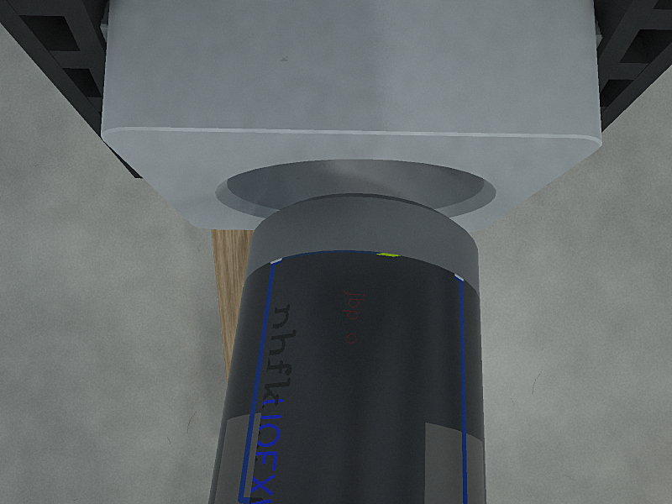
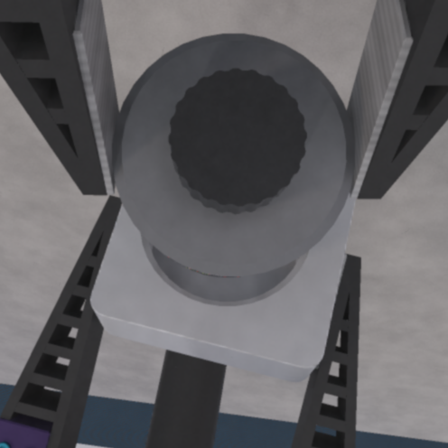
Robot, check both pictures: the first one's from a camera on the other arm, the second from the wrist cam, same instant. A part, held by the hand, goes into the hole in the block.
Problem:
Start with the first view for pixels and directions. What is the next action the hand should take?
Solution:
Tilt the part's tail end 3.4° right and 18.7° away from the camera, pivoting on its leading end. Move the part 2.0 mm towards the camera. Then guide it straight in.
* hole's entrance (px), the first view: (354, 200)
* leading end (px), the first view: (363, 248)
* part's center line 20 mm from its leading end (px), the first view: (357, 348)
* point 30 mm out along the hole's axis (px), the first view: (354, 359)
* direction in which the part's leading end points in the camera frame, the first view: [0.08, -0.89, 0.45]
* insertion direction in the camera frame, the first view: [0.01, -0.99, 0.15]
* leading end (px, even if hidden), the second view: (223, 203)
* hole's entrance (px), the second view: (226, 223)
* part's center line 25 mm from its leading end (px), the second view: (225, 192)
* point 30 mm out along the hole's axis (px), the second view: (230, 176)
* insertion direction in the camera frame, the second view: [-0.03, 0.34, 0.94]
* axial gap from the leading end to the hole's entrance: 9.0 mm
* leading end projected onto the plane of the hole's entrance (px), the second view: (222, 216)
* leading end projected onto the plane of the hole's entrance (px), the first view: (363, 202)
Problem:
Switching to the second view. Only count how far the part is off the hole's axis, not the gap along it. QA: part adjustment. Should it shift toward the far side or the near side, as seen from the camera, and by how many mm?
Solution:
Near side, 2.2 mm
